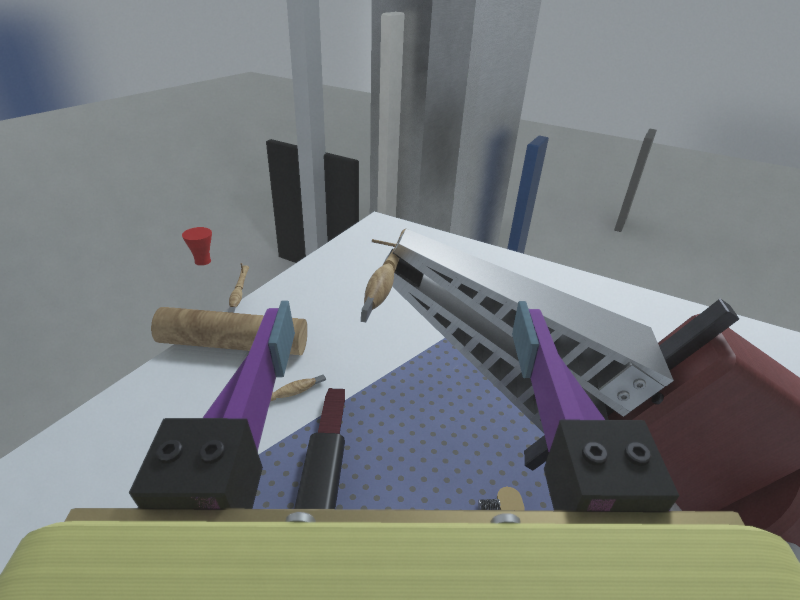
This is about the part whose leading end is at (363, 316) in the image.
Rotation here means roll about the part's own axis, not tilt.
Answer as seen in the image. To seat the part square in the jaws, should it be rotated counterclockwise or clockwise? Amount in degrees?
clockwise, 24°
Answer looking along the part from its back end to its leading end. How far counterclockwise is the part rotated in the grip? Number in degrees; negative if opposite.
-24
